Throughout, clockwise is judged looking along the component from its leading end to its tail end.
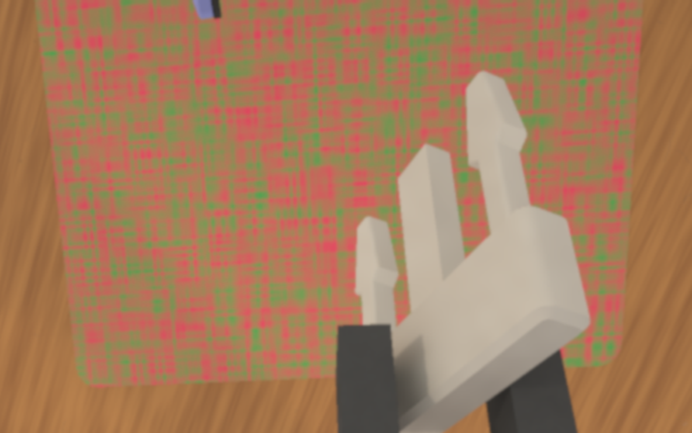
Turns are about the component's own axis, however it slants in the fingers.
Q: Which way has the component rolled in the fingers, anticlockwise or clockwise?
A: anticlockwise
